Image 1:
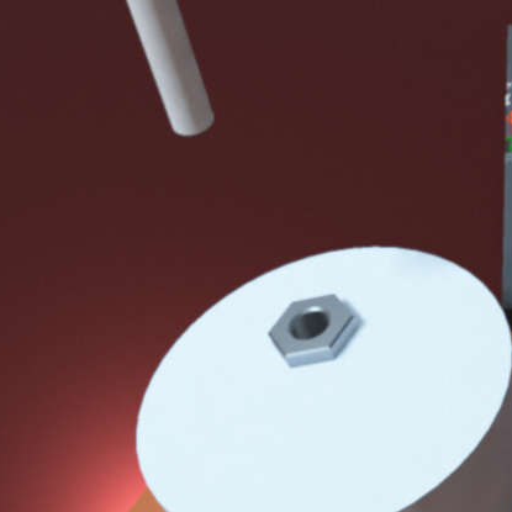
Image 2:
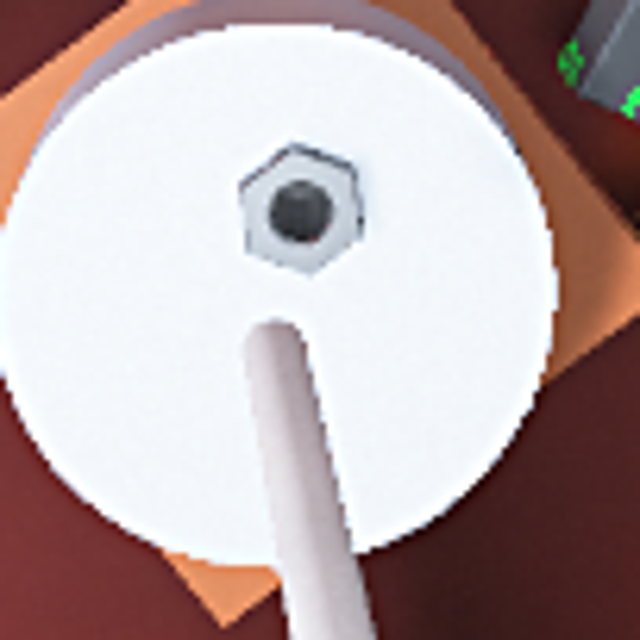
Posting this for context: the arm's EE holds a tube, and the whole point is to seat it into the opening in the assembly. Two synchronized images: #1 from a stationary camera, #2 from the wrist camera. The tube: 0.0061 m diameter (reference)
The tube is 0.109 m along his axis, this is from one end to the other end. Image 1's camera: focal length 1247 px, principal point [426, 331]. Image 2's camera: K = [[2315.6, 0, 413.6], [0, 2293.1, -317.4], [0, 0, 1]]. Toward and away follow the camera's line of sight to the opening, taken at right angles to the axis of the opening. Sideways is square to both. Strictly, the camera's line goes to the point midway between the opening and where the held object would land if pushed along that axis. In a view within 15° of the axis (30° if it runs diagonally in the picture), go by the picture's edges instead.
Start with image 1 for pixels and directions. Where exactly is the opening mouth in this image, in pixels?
[309, 323]

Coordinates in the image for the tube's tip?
[193, 121]

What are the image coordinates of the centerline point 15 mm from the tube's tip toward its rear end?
[163, 35]

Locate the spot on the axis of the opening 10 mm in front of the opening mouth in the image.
[290, 281]

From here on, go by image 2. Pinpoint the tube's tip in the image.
[273, 348]

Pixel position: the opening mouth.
[300, 213]

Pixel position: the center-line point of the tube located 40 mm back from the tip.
[322, 582]

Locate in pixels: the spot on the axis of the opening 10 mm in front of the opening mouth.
[302, 240]

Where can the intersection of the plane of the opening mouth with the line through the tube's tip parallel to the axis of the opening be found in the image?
[273, 209]

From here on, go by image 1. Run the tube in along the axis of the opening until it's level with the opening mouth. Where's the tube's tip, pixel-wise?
[292, 329]

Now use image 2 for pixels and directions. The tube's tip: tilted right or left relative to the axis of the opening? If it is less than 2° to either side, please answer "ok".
Left

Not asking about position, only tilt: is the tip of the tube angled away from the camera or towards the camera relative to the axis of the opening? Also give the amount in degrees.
Towards, 6°
